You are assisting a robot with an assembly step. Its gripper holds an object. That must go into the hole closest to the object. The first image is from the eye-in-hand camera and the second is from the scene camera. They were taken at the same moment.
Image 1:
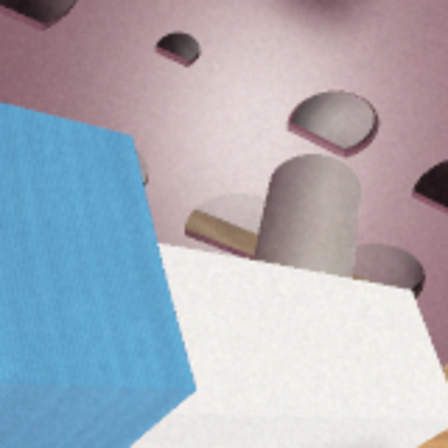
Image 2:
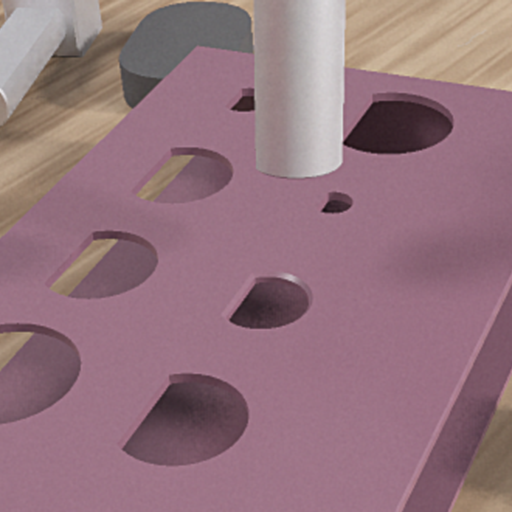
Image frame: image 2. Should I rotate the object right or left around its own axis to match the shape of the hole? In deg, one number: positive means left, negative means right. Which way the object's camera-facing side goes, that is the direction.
-4
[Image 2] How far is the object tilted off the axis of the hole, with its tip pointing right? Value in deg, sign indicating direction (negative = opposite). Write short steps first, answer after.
Tip at (296, 162)
20 mm back along its center line: (296, 58)
If it were straight, that would be at (292, 65)
The difference has a component of 4.9 px right
At about 5.55 px/mm, that's 4.9 / 5.55 = 0.9 mm
Its back end leans asin(0.9 / 20) = 3° that way, so its tip points left
Answer: -3
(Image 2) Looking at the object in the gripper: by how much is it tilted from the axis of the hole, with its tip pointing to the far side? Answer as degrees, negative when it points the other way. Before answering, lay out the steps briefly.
If it were straight, the object would be seen about 60° from end-on
It's seen about 69° from end-on
Its back end leans 69 - 60 = 9° to the far side, so its tip points to the near side
Answer: -9
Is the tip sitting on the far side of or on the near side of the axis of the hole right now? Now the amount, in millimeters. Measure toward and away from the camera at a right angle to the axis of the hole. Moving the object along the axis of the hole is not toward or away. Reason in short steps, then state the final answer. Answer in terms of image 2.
Image 2: tip at (296, 162), hole at (264, 299)
Image 1: tip at (315, 188), hole at (332, 126)
Let g be the gap along the axis, d the offset away from image 2's camera, and s the offset to the right in image 2
s ≈ 7.7 mm
In image 2 it looks 25.3 mm out along the axis: 0.81 g + 0.59 d - 0.01 s = 25.3
In image 1 it looks -3.9 mm across the axis (right is positive): -0.97 d + 0.25 s = -3.9
Solving: g = 27.0 mm, d = 6.0 mm
Answer: Far side, 6.0 mm
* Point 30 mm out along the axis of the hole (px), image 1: (339, 230)
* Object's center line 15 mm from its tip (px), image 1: (306, 244)
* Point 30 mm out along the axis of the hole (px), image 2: (255, 168)
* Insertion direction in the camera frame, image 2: [0.06, 0.77, 0.64]
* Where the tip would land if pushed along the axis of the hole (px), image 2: (301, 279)
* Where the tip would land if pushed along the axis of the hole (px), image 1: (311, 95)
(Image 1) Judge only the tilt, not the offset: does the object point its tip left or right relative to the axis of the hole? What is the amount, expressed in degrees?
Right, 8°
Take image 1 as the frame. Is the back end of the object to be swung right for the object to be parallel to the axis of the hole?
Yes
